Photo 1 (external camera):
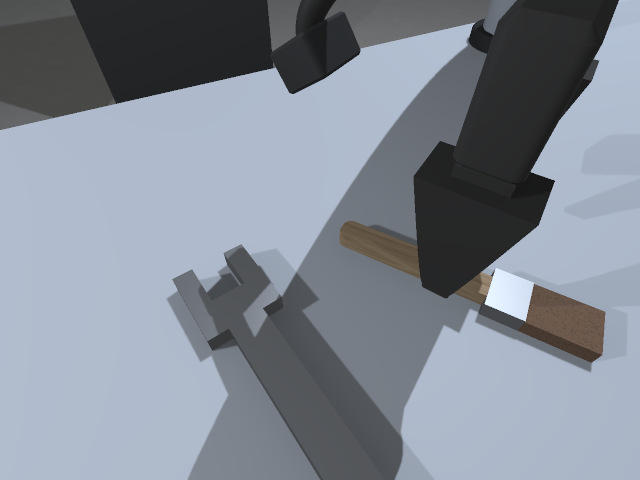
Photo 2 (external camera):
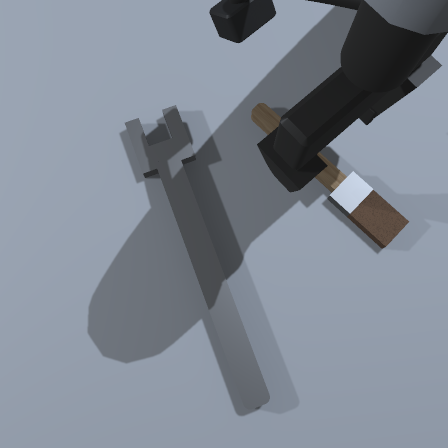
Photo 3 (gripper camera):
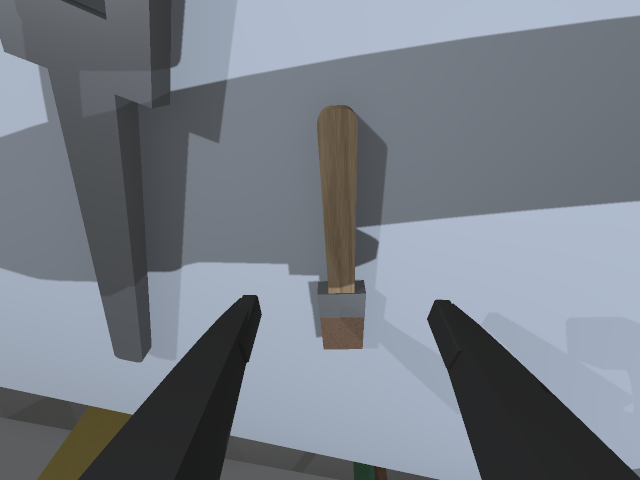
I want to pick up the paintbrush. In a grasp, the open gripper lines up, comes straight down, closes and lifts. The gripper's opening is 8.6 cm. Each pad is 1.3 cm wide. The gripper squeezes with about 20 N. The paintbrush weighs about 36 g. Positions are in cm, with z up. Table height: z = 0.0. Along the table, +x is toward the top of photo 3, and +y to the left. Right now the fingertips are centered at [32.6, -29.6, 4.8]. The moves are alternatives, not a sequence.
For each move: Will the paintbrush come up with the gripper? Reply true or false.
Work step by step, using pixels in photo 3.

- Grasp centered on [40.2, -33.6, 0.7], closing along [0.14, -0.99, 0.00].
Open fingertips: [343, 142] and [539, 115]
Their height above the table: 0.7 cm
Way in: a finger hits the paintbrush at [341, 129].
Answer: false

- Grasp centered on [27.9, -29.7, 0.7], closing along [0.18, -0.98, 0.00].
Open fingertips: [284, 308] and [396, 298]
Their height above the table: 0.7 cm
Way in: clear.
The fingers overlap it by 0.6 cm from their tips.
Width at the pads: 3.5 cm
Once gripped, the pads press on it head-on.
Weight: about 36 g
Center of mass: [340, 278], 2.6 cm horizontally from the middle of where it's gripped
The pads can hold that.
Answer: true

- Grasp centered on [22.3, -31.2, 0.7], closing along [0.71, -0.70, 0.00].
Open fingertips: [318, 362] and [392, 325]
Their height above the table: 0.7 cm
Way in: clear.
The fingers overlap it by 0.5 cm from their tips.
They meet a corner or a slope.
That's too steep for friction to hold.
Answer: false

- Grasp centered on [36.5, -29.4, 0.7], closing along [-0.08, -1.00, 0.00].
Open fingertips: [262, 193] and [417, 207]
Their height above the table: 0.7 cm
Way in: clear.
The fingers overlap it by 0.5 cm from their tips.
Width at the pads: 1.9 cm
Once gripped, the pads press on it head-on.
Weight: about 36 g
Center of mass: [340, 278], 6.1 cm horizontally from the middle of where it's gripped
The pads can hold that.
Answer: true

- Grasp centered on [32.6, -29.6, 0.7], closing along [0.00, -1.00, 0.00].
Open fingertips: [274, 254] and [408, 257]
Their height above the table: 0.7 cm
Way in: clear.
The fingers overlap it by 0.5 cm from their tips.
Width at the pads: 1.8 cm
Once gripped, the pads press on it head-on.
Weight: about 36 g
Center of mass: [340, 278], 2.1 cm horizontally from the middle of where it's gripped
The pads can hold that.
Answer: true
